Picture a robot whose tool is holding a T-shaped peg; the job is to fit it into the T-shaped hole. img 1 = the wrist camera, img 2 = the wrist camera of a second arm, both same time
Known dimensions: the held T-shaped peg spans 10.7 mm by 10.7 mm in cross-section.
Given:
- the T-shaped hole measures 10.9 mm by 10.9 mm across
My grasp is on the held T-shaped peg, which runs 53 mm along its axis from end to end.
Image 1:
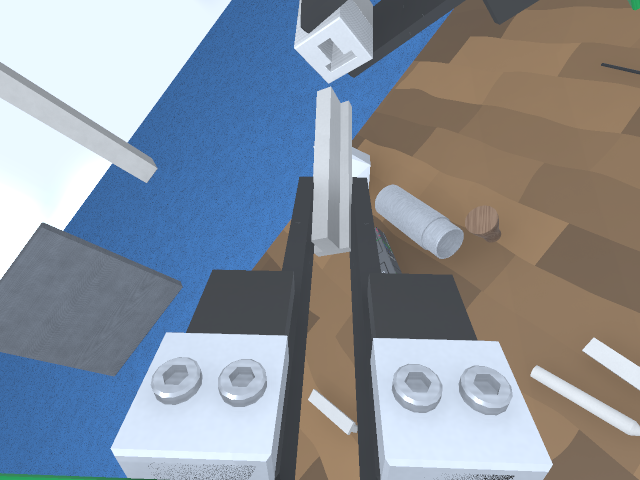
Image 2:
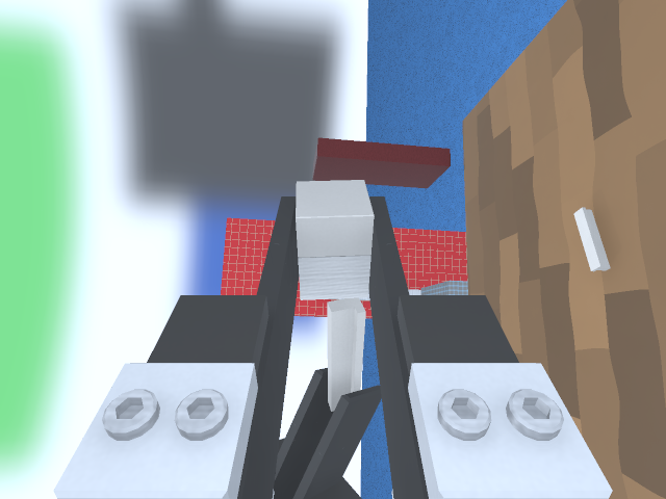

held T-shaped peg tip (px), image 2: [344, 303]
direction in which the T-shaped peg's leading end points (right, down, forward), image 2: [0.00, -0.82, -0.57]
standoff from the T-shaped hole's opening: 14.6 mm
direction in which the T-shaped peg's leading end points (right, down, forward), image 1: [0.03, -0.90, 0.43]
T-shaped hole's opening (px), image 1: [333, 54]
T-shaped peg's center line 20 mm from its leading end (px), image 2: [343, 345]
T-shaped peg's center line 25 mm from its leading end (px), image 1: [329, 161]
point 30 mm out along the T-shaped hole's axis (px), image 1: [328, 125]

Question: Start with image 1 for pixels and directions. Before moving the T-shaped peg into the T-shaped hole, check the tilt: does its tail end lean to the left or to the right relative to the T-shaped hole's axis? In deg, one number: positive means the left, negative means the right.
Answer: -2

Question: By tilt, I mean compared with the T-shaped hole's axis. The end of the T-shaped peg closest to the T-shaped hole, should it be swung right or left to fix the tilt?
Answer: It should be swung right.
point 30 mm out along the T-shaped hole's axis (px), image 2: [332, 344]
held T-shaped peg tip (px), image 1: [330, 100]

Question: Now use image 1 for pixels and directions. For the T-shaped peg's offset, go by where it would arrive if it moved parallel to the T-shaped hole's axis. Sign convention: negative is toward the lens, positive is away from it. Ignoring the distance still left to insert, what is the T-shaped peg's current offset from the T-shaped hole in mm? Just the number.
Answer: 5.7

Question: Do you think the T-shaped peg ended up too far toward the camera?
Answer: No

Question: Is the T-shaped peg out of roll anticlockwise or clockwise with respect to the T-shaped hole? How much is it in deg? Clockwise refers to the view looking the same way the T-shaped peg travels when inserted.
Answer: 13° clockwise

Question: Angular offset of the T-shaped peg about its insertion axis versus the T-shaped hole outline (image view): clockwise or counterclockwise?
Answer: clockwise
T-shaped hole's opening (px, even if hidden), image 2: [332, 277]

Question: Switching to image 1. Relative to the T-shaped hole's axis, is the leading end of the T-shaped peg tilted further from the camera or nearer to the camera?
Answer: further
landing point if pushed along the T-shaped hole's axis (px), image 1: [332, 68]
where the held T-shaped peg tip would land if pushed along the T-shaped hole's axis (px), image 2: [346, 269]

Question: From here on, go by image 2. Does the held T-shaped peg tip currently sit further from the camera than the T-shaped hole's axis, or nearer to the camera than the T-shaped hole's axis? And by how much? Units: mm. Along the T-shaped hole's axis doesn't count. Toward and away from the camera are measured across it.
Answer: 4.0 mm further

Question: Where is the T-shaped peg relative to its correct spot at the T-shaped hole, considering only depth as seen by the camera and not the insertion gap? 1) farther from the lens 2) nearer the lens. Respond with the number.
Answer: 1
